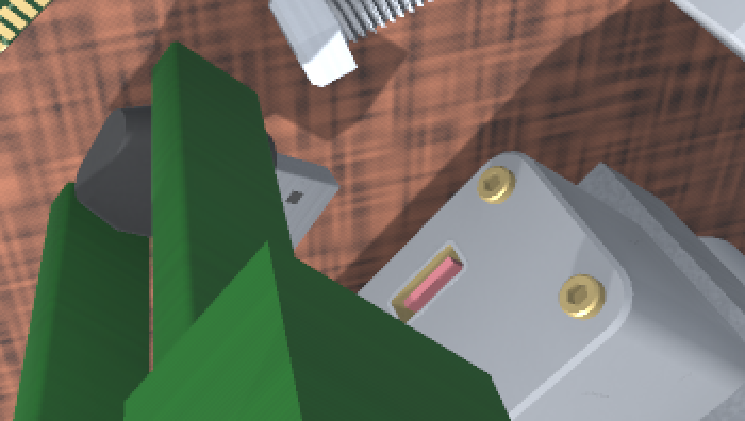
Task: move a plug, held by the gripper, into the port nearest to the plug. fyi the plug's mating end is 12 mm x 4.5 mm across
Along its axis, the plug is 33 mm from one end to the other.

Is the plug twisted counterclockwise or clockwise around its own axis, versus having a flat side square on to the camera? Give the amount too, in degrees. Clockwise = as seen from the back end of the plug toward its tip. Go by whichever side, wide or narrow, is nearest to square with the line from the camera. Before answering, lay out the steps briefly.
Across its tip, its midline runs from (286, 242) to (334, 176)
Square to the camera, that would run from (299, 252) to (321, 167)
So it's rolled about 32° clockwise
Answer: clockwise, 32°
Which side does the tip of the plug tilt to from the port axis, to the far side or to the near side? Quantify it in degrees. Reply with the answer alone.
far side, 3°
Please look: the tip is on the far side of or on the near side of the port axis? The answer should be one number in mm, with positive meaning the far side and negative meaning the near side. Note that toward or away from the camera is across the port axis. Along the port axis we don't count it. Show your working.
Tip at (310, 210), port at (426, 284)
Gap along the axis ≈ 20.1 mm
Pushed straight in, it lands at (411, 259)
Its miss has a component of 24.7 px to the far side
Scale that way ≈ 5.07 px/mm
Offset = 24.7 / 5.07 = 4.9 mm
Answer: +4.9
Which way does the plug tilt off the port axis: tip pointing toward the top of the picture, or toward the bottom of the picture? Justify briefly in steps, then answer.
Tip at (310, 210)
30 mm back along its center line: (120, 161)
If it were straight, that would be at (129, 121)
The difference has a component of 40.6 px toward the bottom of the picture
At about 8.29 px/mm, that's 40.6 / 8.29 = 4.9 mm
Its back end leans asin(4.9 / 30) = 9° that way, so its tip points toward the top of the picture
Answer: up
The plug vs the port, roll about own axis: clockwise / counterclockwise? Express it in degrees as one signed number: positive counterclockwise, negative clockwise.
0
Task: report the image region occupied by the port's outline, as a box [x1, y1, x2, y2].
[390, 242, 465, 326]
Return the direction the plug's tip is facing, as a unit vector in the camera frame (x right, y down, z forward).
[0.84, 0.22, 0.49]
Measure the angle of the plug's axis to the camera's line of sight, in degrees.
51°
